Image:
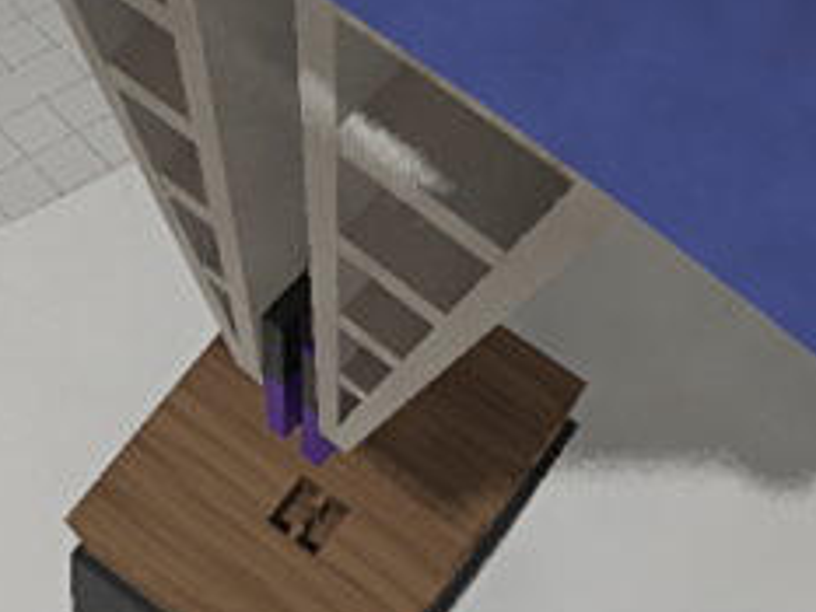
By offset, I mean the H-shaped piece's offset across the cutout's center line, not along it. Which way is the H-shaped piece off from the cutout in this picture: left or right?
right
